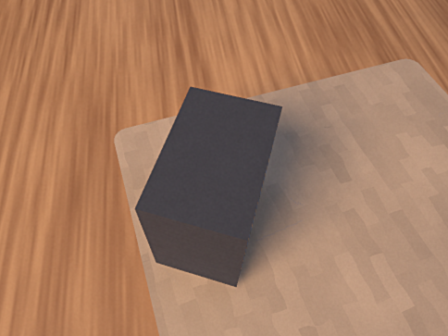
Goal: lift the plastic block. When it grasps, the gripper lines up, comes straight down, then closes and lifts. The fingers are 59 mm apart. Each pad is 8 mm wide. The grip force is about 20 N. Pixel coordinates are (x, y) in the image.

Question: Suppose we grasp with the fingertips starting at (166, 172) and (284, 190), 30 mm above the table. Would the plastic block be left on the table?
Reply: No.
